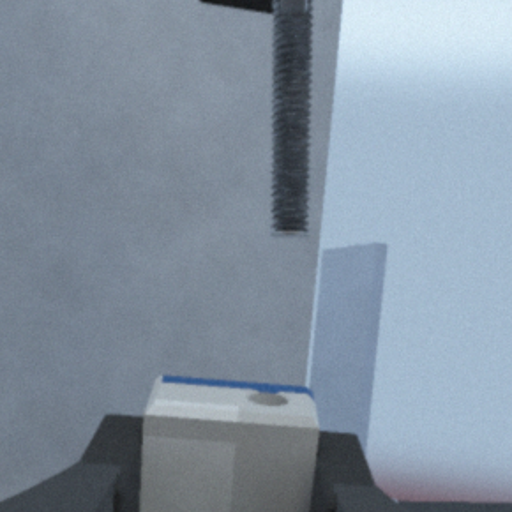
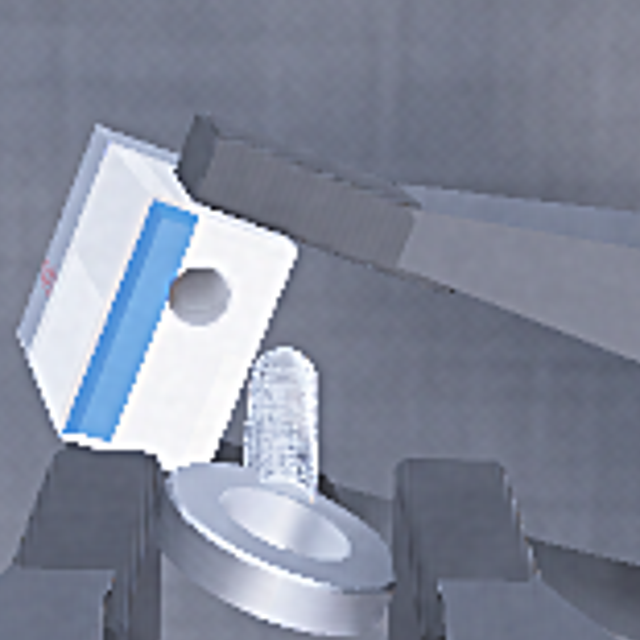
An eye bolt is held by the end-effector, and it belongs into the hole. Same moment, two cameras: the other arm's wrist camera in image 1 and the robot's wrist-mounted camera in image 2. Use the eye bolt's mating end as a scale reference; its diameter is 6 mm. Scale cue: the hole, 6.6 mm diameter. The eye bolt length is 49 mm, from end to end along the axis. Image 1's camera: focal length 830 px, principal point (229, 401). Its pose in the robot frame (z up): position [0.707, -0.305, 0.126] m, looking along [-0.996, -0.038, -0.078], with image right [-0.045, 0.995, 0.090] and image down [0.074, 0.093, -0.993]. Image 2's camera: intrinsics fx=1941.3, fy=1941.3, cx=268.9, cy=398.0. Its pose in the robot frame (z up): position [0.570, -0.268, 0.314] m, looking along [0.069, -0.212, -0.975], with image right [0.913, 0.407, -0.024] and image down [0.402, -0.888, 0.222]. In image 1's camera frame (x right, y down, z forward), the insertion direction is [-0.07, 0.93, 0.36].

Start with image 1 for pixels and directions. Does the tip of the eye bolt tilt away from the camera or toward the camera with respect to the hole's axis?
toward
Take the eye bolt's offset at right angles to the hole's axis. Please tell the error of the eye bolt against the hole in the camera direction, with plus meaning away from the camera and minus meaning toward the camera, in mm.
-2 mm
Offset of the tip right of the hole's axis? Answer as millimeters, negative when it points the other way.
1
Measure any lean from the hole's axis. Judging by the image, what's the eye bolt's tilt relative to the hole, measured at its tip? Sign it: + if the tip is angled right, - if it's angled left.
5°
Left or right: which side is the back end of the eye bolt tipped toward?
Left
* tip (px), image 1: (289, 236)
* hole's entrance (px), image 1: (268, 397)
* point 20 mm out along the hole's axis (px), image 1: (280, 275)
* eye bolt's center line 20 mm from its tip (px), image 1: (291, 96)
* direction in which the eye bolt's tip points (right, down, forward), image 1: [-0.01, 0.99, 0.11]
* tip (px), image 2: (283, 378)
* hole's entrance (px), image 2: (200, 297)
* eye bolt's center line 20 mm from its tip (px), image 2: (280, 452)
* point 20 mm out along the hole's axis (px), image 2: (243, 357)
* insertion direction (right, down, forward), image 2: [-0.24, -0.33, 0.92]
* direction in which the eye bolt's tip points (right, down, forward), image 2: [0.02, -0.31, 0.95]
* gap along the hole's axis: 26 mm
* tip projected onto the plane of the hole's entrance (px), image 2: (221, 297)
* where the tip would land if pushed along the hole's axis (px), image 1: (273, 402)
